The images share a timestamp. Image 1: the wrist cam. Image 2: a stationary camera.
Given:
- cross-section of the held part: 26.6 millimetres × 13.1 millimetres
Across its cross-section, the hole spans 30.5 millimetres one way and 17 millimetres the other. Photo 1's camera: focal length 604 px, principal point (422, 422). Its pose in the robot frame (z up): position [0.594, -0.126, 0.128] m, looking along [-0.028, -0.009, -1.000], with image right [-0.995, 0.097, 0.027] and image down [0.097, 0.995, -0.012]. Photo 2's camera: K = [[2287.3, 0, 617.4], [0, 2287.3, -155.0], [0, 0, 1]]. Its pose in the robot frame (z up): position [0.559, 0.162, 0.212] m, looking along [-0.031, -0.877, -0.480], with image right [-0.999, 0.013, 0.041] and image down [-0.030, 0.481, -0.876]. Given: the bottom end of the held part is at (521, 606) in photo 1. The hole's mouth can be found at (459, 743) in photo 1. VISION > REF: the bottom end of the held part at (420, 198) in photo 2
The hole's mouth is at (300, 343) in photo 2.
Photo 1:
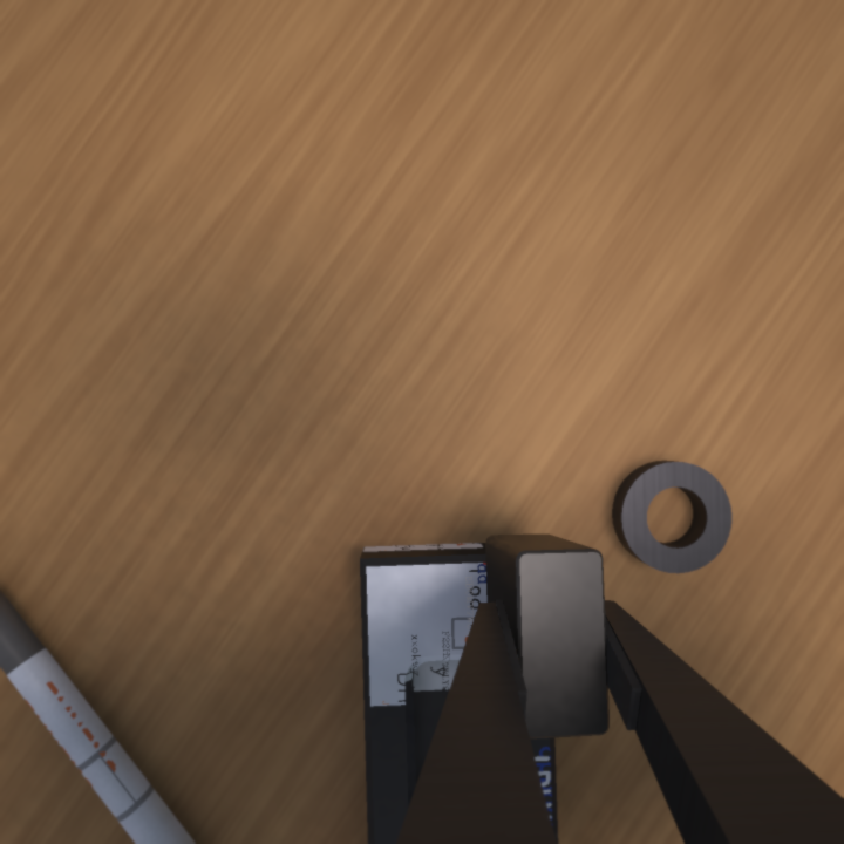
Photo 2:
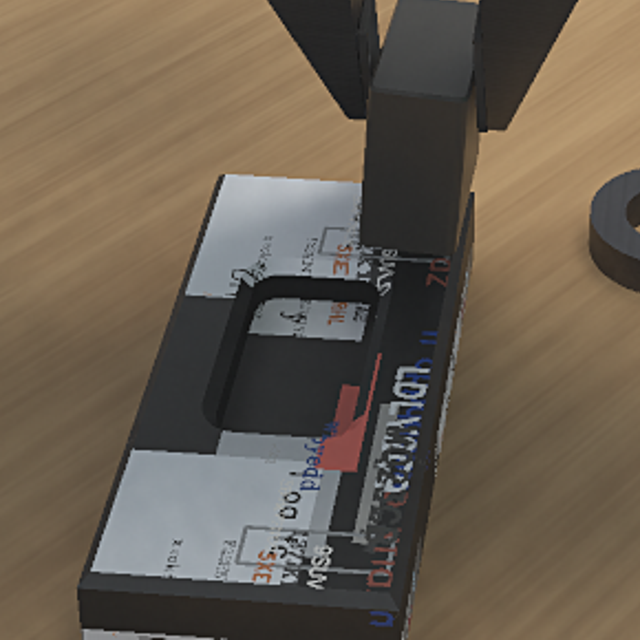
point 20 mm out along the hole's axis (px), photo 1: (471, 809)
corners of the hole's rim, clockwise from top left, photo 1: (412, 665), (501, 661), (506, 821), (417, 826)
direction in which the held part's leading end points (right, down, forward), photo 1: [-0.08, 0.09, 0.99]
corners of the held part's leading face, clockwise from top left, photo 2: (390, 144), (475, 155), (451, 257), (360, 246)
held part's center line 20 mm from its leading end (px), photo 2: (430, 73)
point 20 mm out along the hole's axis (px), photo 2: (296, 219)
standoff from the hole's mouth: 3.7 mm
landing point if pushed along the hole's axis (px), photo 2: (420, 220)
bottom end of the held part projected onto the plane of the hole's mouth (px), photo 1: (517, 600)

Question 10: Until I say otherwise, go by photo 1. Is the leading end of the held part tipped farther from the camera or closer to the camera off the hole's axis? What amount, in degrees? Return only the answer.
farther, 3 deg

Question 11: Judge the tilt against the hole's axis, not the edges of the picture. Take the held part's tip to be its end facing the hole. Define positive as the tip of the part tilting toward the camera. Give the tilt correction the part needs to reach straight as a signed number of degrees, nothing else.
3

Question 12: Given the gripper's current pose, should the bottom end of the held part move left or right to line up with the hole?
left

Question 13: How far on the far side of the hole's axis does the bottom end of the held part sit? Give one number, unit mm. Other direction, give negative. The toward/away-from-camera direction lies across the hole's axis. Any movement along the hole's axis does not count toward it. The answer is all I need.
-21.9

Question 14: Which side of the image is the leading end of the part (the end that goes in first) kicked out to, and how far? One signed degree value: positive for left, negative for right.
5°

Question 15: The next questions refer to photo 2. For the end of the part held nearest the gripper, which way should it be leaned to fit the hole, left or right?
left

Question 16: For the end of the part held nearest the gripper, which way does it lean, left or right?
right

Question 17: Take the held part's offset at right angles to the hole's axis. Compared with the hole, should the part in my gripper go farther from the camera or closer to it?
It should go closer to the camera.
